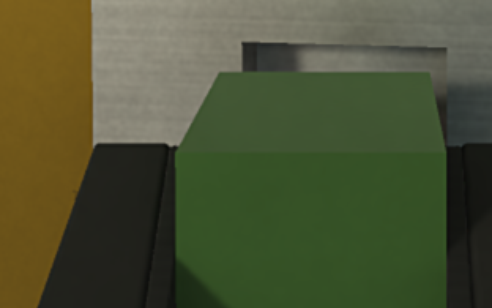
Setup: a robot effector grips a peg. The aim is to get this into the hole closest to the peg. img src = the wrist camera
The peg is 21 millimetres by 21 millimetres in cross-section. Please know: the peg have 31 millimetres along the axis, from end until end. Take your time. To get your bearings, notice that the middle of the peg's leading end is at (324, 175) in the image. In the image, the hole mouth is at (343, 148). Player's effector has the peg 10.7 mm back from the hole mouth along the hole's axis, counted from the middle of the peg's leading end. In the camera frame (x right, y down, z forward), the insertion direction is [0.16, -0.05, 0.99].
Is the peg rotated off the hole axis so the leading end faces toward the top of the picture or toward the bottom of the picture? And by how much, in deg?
0°
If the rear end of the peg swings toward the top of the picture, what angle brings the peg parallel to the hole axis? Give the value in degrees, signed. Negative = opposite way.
0
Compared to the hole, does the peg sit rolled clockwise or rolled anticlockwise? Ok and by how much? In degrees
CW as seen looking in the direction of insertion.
0°
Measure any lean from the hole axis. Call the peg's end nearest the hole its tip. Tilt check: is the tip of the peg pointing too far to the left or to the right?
left
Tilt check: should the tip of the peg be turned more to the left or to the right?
right
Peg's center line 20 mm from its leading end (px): (316, 240)
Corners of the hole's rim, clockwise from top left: (241, 41), (447, 47), (447, 256), (242, 245)
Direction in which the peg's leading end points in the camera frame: [0.00, -0.04, 1.00]
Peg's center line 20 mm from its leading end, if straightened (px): (280, 241)
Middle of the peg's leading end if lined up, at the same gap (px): (324, 175)
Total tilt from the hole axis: 9°
